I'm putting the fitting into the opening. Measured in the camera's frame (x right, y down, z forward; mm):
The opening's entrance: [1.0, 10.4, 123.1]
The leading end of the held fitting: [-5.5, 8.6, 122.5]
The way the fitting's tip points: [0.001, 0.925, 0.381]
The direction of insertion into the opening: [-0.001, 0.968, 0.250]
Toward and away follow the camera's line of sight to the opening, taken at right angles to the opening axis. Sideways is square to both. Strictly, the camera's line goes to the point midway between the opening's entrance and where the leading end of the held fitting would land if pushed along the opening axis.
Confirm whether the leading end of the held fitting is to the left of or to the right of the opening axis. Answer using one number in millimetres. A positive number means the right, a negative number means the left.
-6.5
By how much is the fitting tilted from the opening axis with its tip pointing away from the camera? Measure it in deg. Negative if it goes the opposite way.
+8
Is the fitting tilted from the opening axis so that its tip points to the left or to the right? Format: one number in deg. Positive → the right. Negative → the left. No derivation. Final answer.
0
